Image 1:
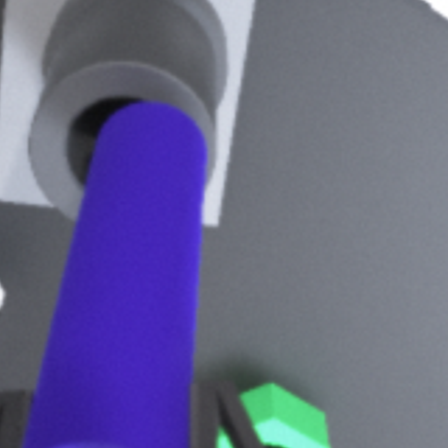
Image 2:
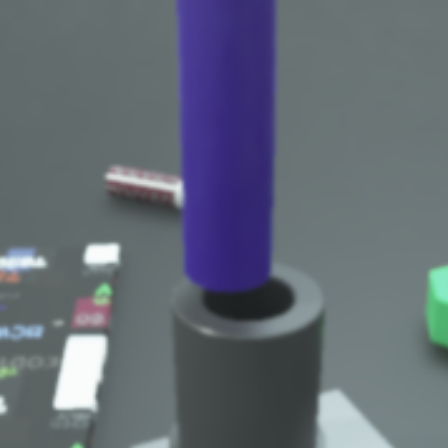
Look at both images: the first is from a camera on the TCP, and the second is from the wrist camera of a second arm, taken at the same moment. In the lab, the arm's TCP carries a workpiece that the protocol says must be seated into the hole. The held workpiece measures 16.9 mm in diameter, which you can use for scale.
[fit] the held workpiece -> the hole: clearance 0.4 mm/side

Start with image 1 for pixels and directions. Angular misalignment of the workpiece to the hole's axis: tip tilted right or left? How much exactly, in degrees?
1 deg right

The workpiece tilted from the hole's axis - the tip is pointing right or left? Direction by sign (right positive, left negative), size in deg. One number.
1
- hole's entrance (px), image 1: [122, 151]
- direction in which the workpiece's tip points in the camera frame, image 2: [0.05, 0.76, 0.65]
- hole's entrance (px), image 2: [248, 296]
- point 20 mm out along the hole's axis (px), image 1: [113, 210]

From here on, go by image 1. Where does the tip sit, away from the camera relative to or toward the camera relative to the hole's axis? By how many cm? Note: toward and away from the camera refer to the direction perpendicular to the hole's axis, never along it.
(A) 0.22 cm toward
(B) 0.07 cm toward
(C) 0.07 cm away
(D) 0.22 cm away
A

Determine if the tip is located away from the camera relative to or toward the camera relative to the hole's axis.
toward
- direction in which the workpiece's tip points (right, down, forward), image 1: [-0.09, -0.50, 0.86]
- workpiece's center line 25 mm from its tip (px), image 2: [227, 148]
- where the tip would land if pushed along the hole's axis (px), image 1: [152, 142]
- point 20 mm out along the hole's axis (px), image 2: [248, 200]
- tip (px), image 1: [151, 153]
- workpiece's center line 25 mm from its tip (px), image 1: [138, 231]
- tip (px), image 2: [227, 268]
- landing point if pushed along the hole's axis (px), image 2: [228, 287]
